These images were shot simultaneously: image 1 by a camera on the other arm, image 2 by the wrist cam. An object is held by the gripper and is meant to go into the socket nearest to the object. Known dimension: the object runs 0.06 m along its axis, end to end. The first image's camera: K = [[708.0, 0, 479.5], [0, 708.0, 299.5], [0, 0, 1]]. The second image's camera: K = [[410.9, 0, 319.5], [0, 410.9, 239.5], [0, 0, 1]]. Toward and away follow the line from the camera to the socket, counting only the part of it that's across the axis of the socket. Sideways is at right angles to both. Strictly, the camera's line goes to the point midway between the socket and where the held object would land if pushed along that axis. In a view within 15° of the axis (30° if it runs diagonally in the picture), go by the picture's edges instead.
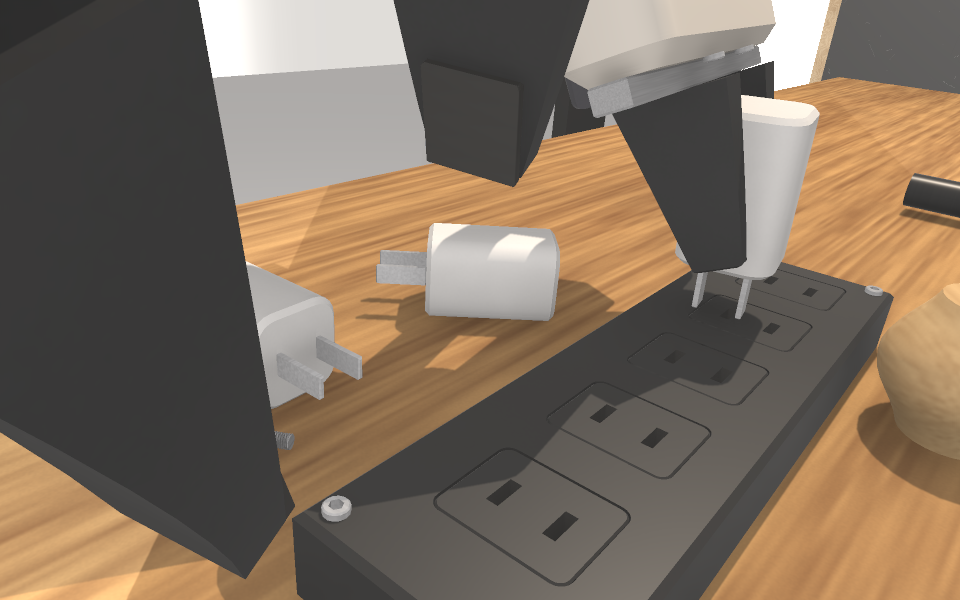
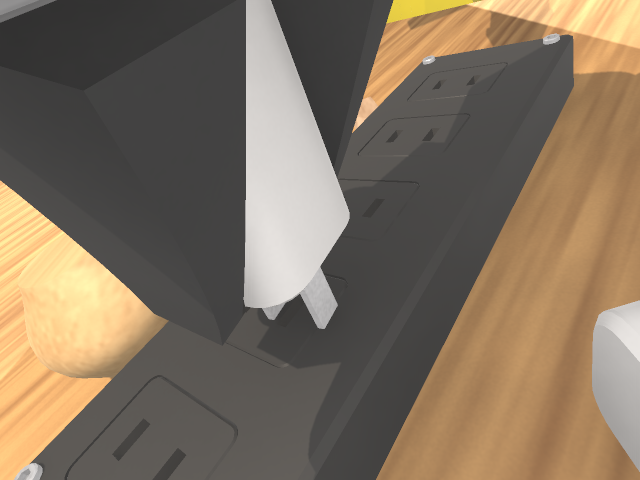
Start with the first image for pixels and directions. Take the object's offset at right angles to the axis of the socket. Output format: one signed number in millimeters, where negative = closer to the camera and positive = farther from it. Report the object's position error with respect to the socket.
2.4
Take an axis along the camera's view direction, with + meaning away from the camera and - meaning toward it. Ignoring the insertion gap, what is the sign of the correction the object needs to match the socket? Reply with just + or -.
-
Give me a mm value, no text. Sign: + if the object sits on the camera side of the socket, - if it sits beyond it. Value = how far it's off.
-2.4
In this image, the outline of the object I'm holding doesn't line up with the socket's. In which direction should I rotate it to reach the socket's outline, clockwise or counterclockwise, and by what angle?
Clockwise, 9°.
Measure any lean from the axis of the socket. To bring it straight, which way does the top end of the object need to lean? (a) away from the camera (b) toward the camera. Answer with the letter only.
a
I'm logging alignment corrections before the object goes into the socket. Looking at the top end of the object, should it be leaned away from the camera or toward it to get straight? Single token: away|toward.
away
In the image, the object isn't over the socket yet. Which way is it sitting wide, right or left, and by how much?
Left, 9.4 mm
